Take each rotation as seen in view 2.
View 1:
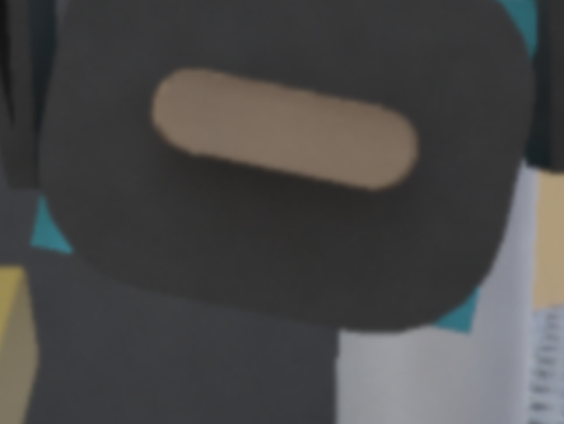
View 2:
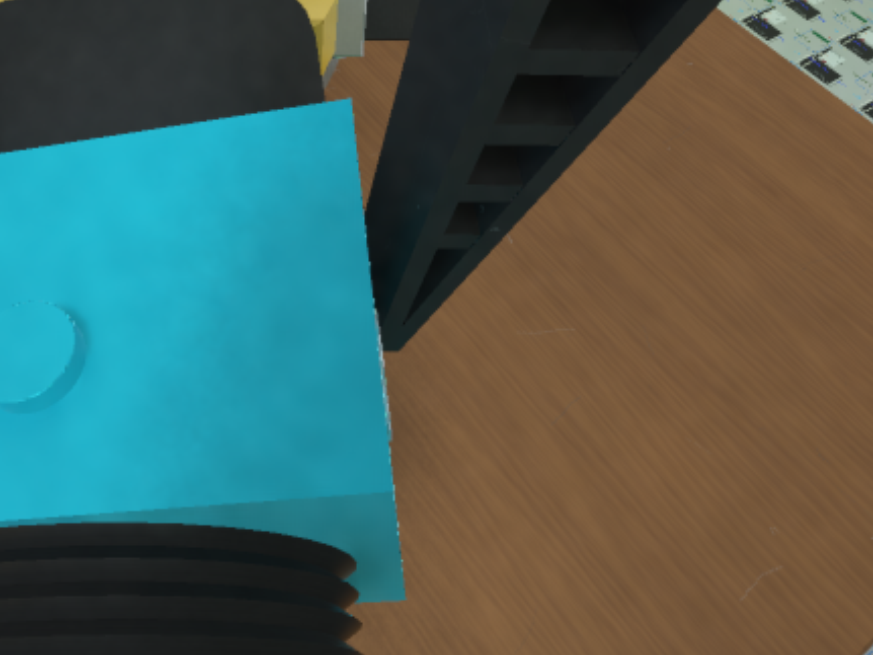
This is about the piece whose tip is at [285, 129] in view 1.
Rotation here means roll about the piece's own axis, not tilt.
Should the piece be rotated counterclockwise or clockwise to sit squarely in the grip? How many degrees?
13.4 degrees clockwise
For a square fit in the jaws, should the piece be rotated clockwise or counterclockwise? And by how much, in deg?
13.4 degrees clockwise
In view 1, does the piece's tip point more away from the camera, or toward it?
Toward
